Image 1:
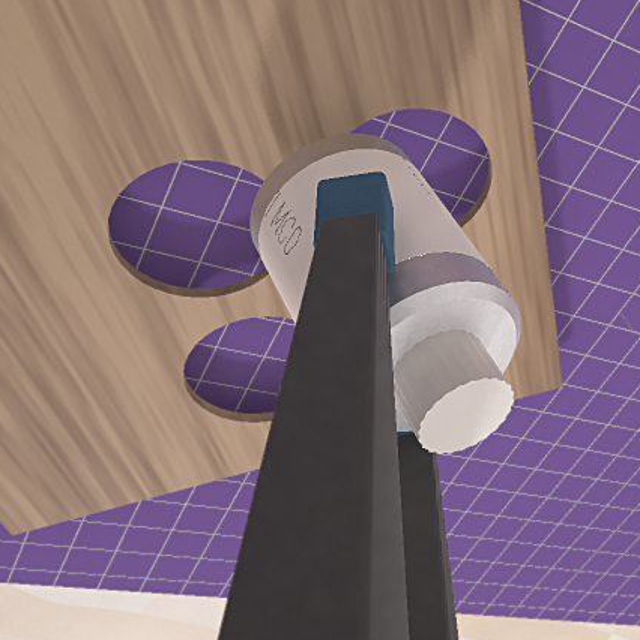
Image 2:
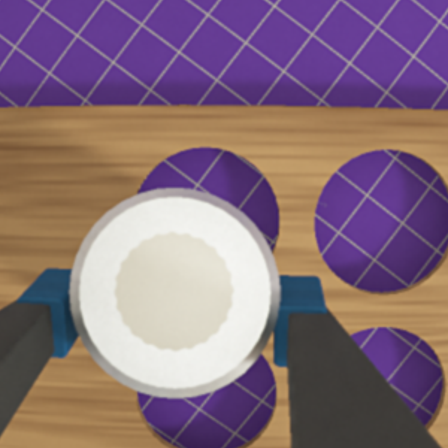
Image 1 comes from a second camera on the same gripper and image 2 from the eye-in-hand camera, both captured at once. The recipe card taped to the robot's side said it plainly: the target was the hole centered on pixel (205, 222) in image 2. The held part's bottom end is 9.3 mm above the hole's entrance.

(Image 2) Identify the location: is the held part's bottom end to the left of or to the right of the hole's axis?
Left

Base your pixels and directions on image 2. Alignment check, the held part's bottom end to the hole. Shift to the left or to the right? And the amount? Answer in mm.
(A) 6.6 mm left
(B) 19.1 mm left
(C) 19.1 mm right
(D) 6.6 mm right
D

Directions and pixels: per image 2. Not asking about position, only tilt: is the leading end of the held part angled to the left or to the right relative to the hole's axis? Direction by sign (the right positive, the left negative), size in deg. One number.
-5

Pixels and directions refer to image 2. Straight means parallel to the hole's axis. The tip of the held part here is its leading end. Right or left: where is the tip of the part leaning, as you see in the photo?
left

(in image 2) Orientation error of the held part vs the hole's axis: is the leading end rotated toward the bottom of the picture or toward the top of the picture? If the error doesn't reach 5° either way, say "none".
Down

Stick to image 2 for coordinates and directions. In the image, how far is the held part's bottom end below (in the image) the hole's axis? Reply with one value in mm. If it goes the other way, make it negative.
16.5

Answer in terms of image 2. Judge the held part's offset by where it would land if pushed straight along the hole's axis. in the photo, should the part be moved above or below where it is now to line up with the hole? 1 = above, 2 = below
1
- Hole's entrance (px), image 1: [409, 182]
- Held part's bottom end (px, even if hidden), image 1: [333, 203]
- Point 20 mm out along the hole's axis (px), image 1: [426, 239]
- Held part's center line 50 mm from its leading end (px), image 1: [437, 369]
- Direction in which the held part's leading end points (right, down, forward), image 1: [-0.48, -0.64, 0.60]
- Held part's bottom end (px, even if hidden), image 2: [176, 295]
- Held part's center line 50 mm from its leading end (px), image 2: [174, 292]
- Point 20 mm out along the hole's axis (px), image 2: [201, 232]
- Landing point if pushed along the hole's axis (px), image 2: [179, 287]
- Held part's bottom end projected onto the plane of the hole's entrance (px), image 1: [328, 176]

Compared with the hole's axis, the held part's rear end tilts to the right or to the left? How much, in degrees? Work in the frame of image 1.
Right, 14°

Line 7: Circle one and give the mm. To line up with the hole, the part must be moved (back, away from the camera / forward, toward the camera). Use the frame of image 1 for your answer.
Back, away from the camera, 6.2 mm

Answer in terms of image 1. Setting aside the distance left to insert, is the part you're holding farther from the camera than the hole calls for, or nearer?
Nearer
